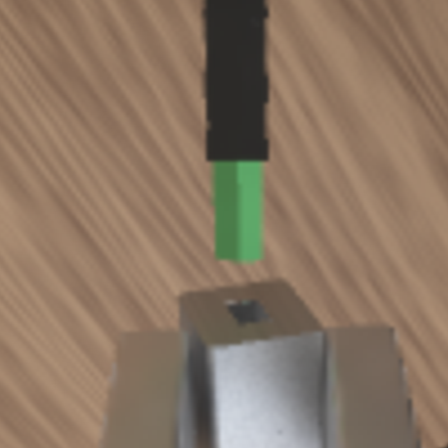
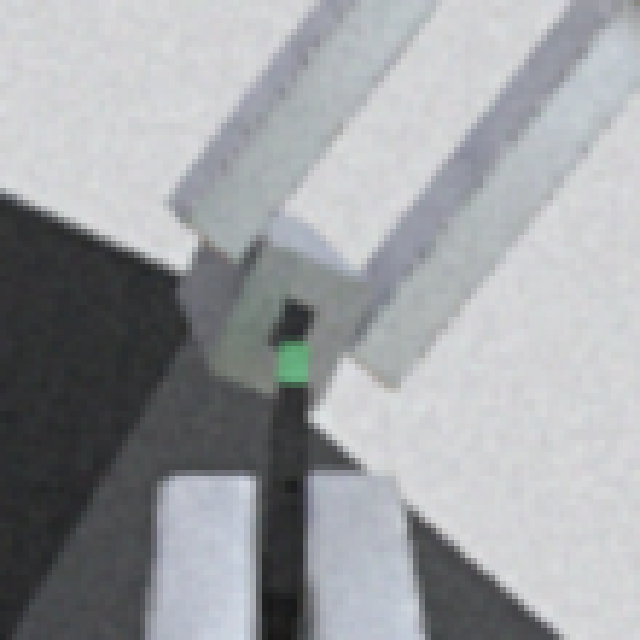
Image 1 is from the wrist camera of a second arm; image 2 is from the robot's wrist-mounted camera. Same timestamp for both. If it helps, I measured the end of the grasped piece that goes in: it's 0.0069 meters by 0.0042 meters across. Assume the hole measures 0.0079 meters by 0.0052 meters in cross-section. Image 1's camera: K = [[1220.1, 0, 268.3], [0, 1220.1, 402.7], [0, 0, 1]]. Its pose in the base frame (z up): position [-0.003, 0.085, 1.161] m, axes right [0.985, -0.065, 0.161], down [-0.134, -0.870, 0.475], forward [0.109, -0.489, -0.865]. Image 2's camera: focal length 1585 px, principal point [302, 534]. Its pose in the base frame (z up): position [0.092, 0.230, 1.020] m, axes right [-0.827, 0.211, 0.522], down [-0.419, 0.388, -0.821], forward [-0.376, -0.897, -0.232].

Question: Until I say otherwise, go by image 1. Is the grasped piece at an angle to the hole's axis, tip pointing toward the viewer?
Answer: yes
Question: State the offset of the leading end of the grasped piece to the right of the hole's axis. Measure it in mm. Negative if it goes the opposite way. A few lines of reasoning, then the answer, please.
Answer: Tip at [238, 259], hole at [248, 311]
Gap along the axis ≈ 7.4 mm
Pushed straight in, it lands at [240, 303]
Its miss has a component of 7.7 px to the left
Scale that way ≈ 6.37 px/mm
Offset = 7.7 / 6.37 = 1.2 mm
Answer: -1.2
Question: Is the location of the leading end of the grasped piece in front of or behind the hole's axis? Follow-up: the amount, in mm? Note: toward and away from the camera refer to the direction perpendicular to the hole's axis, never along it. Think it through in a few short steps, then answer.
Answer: Image 1: tip at [238, 259], hole at [248, 311]
Image 2: tip at [293, 363], hole at [291, 328]
Let g be the gap along the axis, d the offset away from image 1's camera, and s the offset to the right in image 1
s ≈ -1.2 mm
In image 1 it looks 8.1 mm out along the axis: 0.91 g + 0.42 d = 8.1
In image 2 it looks -2.8 mm across the axis (right is positive): -0.96 d - 0.29 s = -2.8
Solving: g = 7.4 mm, d = 3.3 mm
Answer: 3.3 mm behind
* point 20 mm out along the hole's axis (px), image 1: [243, 188]
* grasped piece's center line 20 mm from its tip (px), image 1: [236, 127]
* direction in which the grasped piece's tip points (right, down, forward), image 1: [0.01, 0.97, 0.22]
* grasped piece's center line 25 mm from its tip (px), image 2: [288, 451]
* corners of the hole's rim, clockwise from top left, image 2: [287, 297], [318, 310], [296, 358], [265, 345]
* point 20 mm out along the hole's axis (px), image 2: [317, 365]
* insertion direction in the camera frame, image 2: [-0.18, -0.37, 0.91]
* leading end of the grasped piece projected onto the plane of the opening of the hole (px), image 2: [284, 350]
